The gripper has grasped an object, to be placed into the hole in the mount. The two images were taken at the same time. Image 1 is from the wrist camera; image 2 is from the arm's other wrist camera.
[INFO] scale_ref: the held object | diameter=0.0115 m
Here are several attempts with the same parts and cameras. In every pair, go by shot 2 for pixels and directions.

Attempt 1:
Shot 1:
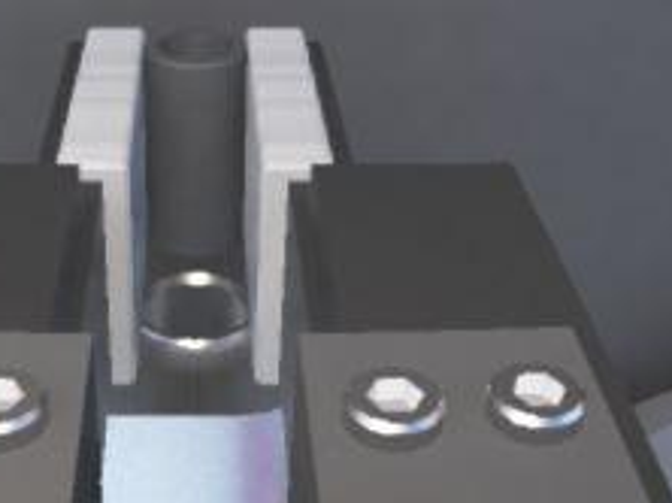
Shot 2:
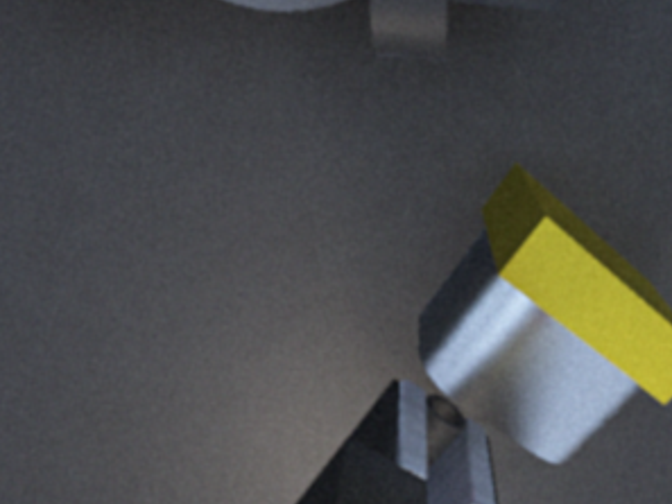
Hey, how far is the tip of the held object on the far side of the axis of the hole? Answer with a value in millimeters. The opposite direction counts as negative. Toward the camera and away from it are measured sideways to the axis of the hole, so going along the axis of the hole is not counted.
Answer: 0.0

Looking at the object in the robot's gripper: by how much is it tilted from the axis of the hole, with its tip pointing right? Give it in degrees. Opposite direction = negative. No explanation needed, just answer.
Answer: 0

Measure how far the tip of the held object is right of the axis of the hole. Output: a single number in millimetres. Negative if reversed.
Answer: 0.0

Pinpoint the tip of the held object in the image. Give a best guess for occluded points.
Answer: (447, 411)

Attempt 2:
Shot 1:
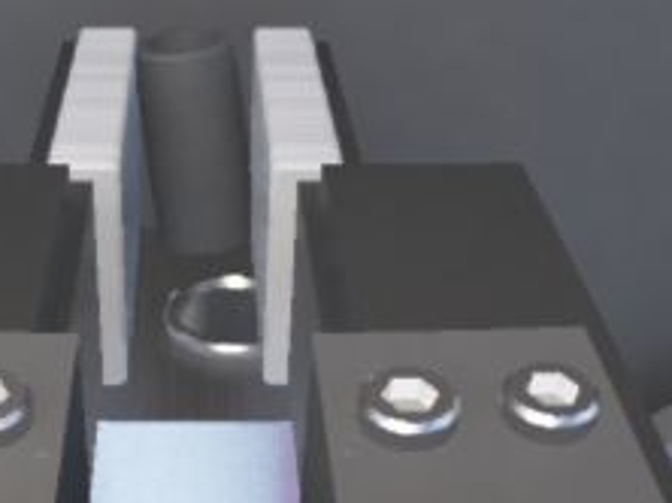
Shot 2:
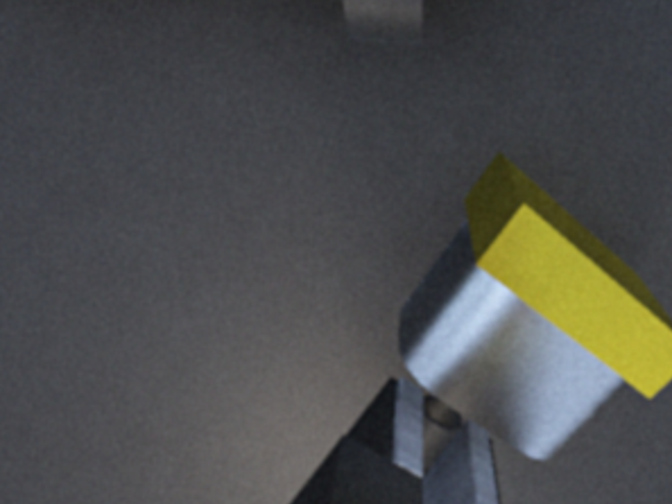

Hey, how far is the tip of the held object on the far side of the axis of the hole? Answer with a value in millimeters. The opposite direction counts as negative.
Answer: 1.7

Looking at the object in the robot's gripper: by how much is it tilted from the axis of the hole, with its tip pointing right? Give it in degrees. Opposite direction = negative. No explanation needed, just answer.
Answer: -5

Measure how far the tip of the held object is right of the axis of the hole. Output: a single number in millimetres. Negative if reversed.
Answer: 2.8

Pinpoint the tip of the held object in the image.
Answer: (441, 412)

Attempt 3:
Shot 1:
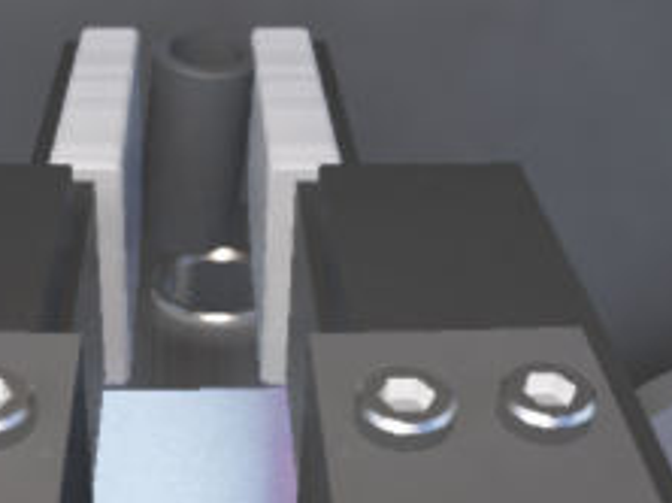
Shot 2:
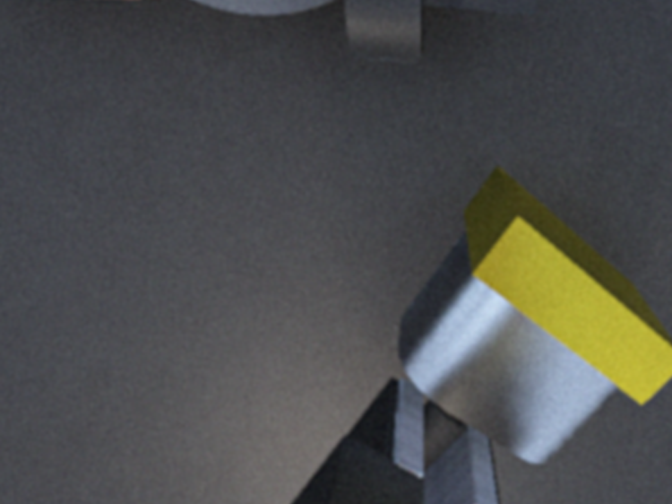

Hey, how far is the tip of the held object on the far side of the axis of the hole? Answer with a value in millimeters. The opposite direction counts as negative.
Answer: 1.2

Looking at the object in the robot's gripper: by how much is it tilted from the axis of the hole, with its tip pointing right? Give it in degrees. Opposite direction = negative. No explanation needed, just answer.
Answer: 4

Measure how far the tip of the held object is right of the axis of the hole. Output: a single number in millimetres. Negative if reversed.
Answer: 3.9

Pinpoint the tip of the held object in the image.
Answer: (451, 411)

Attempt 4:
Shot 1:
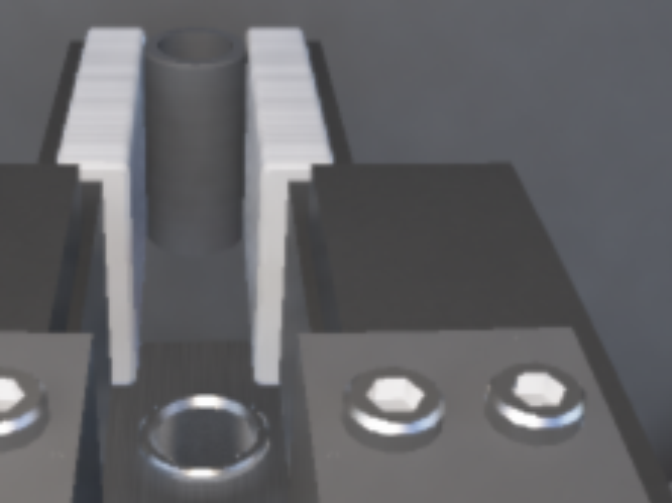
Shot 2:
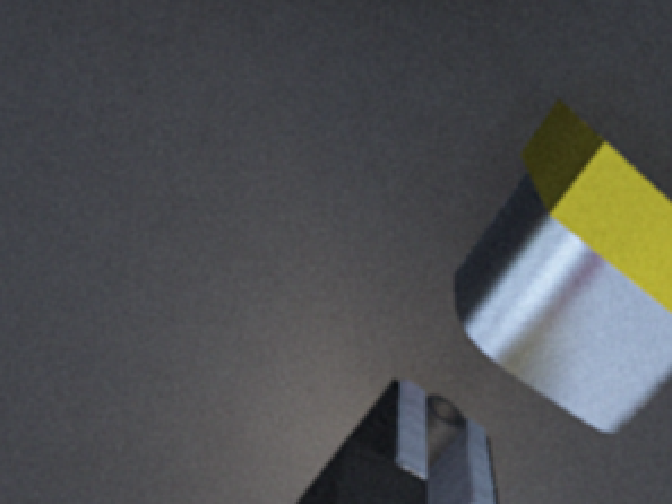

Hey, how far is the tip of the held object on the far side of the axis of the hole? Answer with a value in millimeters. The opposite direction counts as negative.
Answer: 6.1

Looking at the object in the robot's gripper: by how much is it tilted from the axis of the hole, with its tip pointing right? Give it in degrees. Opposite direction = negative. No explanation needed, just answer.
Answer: 1

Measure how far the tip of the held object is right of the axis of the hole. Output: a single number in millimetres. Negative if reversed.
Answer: -2.2

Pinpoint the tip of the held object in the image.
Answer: (447, 411)
